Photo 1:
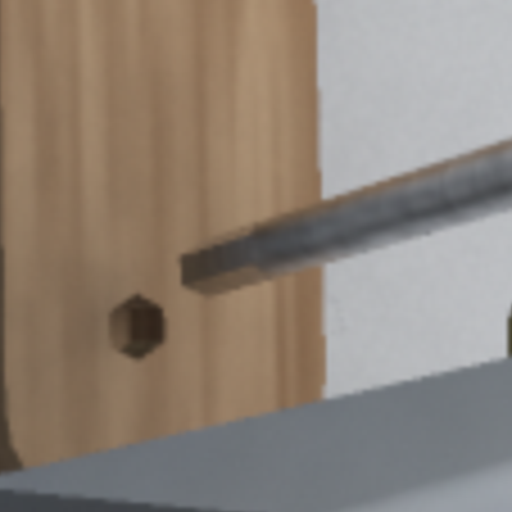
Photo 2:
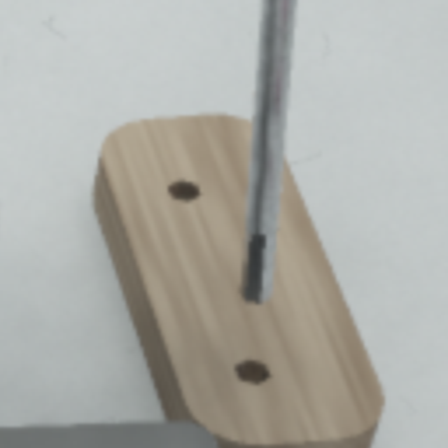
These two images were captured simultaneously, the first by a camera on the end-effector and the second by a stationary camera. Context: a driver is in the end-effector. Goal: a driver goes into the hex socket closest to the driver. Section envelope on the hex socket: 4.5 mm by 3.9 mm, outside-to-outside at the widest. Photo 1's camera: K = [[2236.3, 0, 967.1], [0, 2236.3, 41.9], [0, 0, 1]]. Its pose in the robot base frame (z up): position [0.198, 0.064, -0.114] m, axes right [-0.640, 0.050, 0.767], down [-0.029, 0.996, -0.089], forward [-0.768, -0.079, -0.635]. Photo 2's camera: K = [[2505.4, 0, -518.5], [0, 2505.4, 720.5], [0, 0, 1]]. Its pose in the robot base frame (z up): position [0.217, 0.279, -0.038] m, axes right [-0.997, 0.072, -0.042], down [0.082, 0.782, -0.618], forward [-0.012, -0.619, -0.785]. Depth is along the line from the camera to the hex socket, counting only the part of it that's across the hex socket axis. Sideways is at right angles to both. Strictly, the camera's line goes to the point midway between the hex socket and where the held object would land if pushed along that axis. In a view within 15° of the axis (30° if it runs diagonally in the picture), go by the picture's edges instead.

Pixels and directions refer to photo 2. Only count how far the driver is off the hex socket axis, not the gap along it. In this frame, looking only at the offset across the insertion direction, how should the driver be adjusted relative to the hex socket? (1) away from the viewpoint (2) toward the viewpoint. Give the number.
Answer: 2
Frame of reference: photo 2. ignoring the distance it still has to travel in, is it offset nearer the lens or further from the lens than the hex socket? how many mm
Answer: further from the lens, 3.1 mm
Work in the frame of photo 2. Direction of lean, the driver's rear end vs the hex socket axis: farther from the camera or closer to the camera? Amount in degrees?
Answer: Farther, 4 deg
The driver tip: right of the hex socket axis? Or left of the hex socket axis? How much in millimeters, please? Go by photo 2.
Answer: Left, 1.9 mm
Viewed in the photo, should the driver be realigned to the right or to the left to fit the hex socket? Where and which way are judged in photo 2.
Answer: Right
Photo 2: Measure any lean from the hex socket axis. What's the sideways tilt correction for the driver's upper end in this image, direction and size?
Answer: Right, 8°
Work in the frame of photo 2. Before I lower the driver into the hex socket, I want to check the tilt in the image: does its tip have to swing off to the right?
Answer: No
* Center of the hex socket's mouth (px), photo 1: [137, 327]
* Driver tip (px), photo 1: [203, 269]
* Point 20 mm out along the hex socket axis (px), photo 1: [314, 324]
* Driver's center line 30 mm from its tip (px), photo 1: [452, 192]
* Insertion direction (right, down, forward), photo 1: [-0.77, 0.09, 0.64]
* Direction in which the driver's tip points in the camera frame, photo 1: [-0.69, 0.21, 0.70]
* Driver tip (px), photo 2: [255, 296]
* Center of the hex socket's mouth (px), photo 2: [252, 371]
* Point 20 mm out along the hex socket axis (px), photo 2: [287, 242]
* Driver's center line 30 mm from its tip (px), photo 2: [273, 72]
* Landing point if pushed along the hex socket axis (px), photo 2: [241, 351]
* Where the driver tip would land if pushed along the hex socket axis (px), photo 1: [130, 273]
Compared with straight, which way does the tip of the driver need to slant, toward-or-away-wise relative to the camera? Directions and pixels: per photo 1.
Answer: Toward the camera
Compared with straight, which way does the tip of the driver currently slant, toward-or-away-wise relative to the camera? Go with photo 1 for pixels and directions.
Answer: Away from the camera
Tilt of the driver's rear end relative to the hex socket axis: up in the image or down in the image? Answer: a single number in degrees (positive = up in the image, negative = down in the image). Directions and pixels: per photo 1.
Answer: +7
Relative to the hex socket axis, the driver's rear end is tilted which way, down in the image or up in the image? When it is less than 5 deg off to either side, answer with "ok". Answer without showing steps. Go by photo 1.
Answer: Up
